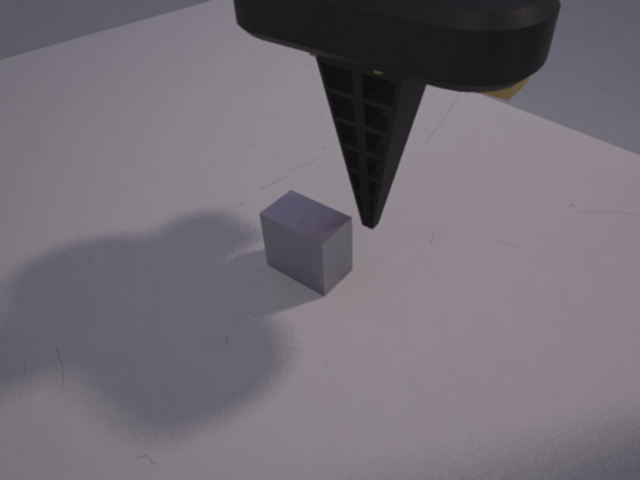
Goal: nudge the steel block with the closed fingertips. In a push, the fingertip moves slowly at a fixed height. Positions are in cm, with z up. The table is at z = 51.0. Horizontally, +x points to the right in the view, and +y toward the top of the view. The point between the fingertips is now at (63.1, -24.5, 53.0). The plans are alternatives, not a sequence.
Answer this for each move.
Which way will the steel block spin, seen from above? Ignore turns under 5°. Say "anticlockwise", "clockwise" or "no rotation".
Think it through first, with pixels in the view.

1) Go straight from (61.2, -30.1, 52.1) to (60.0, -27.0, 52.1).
Center of mass: (307, 242)
Path: (342, 309) to (318, 267)
Looking along the push, its line passes 0.2 cm right of the center of mass.
That leaves almost no lever to turn it.
Answer: no rotation

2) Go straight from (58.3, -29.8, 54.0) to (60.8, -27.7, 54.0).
Center of mass: (307, 242)
Path: (281, 280) to (332, 249)
Looking along the push, its line passes 2.3 cm right of the center of mass.
Pushing on the right turns it counterclockwise.
Answer: anticlockwise

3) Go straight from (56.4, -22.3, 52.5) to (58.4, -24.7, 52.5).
Center of mass: (307, 242)
Path: (260, 211) to (290, 234)
The line of the push goes through the center of mass.
That leaves almost no lever to turn it.
Answer: no rotation

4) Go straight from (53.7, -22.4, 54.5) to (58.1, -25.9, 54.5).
Center of mass: (307, 242)
Path: (211, 188) to (281, 222)
Looking along the push, its line passes 0.8 cm right of the center of mass.
Pushing on the right turns it counterclockwise.
Answer: anticlockwise

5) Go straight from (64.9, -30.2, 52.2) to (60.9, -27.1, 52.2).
Center of mass: (307, 242)
Path: (414, 307) to (334, 266)
The line of the push goes through the center of mass.
That leaves almost no lever to turn it.
Answer: no rotation

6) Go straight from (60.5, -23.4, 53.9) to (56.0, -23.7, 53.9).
Center of mass: (307, 242)
Path: (326, 201) to (249, 207)
Looking along the push, its line passes 2.4 cm right of the center of mass.
Pushing on the right turns it counterclockwise.
Answer: anticlockwise
